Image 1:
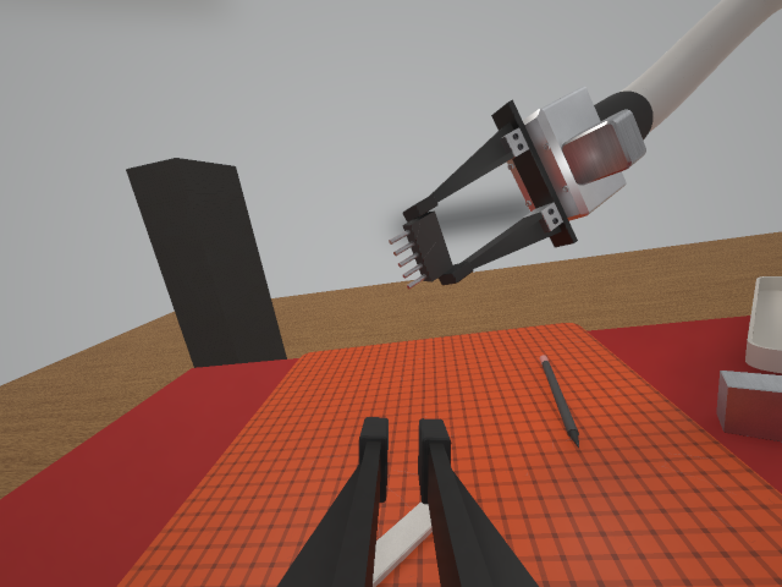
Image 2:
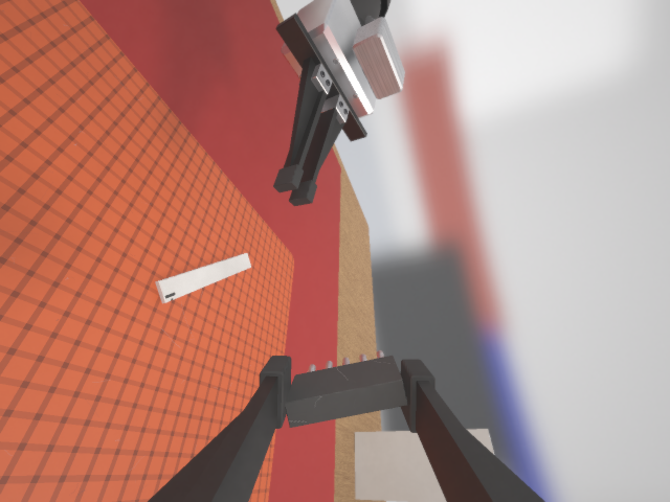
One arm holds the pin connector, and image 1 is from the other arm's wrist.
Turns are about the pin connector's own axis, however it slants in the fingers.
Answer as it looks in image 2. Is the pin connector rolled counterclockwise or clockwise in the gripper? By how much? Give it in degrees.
counterclockwise, 14°
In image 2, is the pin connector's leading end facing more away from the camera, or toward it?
away
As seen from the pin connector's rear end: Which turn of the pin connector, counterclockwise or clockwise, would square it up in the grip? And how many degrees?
clockwise, 14°
